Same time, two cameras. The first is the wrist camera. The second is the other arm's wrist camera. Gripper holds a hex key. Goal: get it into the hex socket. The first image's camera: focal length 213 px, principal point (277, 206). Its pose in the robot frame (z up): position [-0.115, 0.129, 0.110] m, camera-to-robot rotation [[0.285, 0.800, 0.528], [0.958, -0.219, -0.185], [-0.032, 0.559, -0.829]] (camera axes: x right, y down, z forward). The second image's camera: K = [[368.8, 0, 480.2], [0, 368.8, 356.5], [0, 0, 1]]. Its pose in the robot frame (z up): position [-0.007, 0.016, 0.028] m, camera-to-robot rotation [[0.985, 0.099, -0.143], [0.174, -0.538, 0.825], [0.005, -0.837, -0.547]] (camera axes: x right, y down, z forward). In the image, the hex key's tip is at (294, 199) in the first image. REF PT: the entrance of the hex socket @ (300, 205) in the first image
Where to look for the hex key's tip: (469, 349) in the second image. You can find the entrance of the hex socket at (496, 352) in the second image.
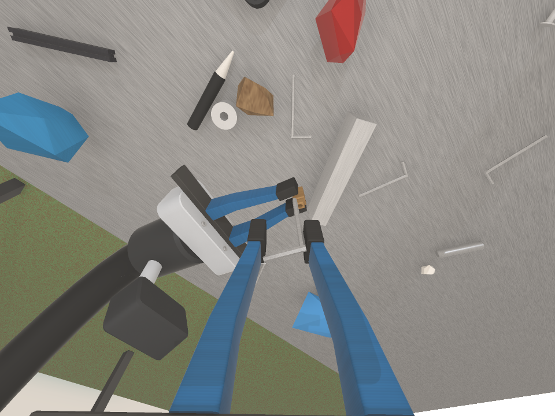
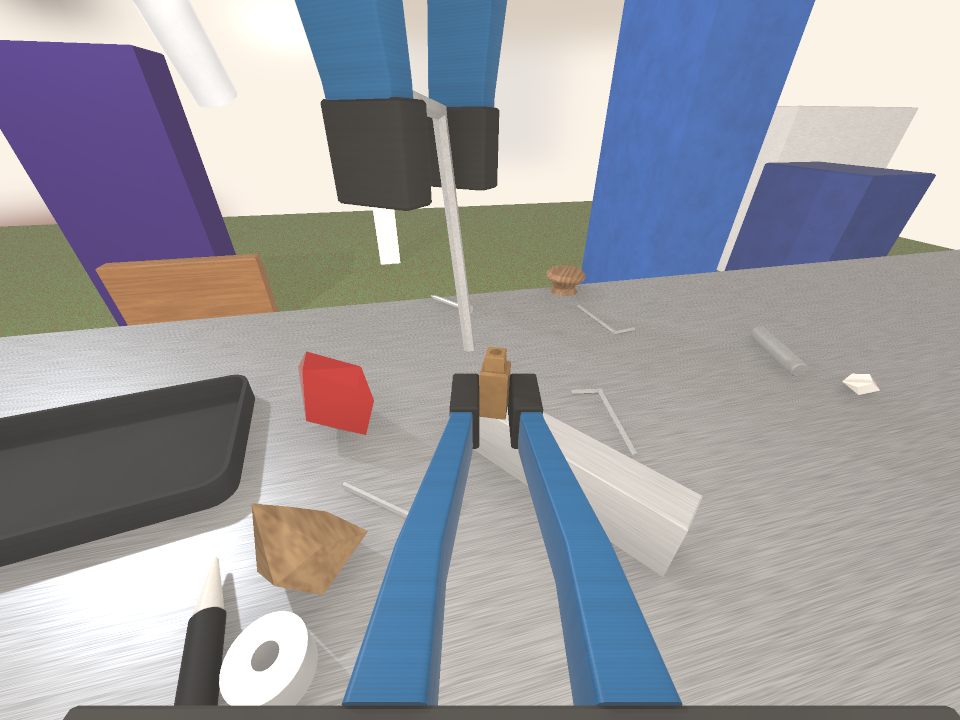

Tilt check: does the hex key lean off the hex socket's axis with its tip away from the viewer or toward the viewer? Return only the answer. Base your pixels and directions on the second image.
toward
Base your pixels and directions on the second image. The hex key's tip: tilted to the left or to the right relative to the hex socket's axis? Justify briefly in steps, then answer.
Tip at (469, 349)
50 mm back along its center line: (446, 170)
If it were straight, that would be at (468, 169)
The difference has a component of 22.4 px to the left
At about 4.12 px/mm, that's 22.4 / 4.12 = 5.4 mm
Its tail end leans asin(5.4 / 50) = 6° that way, so its tip points to the right
Answer: right
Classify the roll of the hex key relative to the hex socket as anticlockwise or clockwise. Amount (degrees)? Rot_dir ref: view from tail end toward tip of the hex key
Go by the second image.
Can't tell exactly from this view: probably between 10° clockwise and 31° anticlockwise. I'd look again from closer, or from another side.
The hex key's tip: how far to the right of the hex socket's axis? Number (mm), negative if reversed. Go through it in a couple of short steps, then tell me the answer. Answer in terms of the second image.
Tip at (469, 349), hex socket at (496, 352)
Gap along the axis ≈ 1.6 mm
Pushed straight in, it lands at (469, 354)
Its miss has a component of 26.5 px to the left
Scale that way ≈ 3.18 px/mm
Offset = 26.5 / 3.18 = 8.3 mm
Answer: -8.3
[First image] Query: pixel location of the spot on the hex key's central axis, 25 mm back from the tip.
(297, 214)
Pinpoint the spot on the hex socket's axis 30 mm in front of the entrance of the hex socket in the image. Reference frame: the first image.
(303, 229)
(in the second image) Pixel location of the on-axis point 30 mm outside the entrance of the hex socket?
(499, 258)
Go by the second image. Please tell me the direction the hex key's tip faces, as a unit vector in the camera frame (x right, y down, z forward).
[0.10, 0.88, 0.47]
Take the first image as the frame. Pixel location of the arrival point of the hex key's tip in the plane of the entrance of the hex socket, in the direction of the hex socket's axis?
(294, 198)
